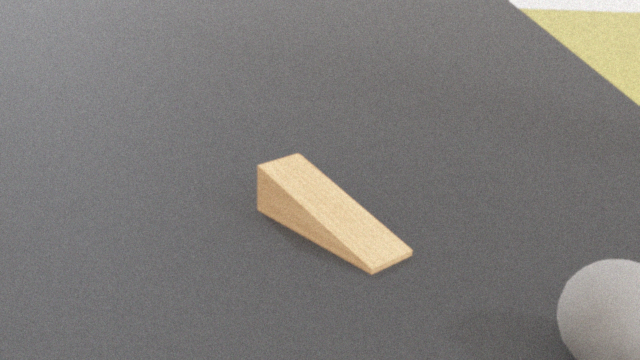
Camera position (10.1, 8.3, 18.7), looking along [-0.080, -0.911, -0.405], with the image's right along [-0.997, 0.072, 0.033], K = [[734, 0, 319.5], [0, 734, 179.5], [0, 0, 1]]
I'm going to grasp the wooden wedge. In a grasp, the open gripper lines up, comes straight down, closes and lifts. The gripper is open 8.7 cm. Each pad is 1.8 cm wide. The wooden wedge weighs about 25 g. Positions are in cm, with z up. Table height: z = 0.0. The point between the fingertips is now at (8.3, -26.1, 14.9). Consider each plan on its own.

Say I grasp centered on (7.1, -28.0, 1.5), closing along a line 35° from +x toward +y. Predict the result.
It's held firmly, and lifts cleanly.

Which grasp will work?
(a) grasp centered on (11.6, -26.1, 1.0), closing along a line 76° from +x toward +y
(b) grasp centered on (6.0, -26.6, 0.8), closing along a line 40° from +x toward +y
(b)

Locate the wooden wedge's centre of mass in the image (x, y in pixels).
(316, 208)

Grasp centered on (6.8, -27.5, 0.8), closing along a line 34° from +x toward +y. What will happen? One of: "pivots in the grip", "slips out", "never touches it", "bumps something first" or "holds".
holds

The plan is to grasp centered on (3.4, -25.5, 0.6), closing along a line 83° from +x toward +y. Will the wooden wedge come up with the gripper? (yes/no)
no

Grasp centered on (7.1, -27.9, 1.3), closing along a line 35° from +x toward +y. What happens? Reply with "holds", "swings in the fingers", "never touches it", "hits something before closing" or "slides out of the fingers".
holds
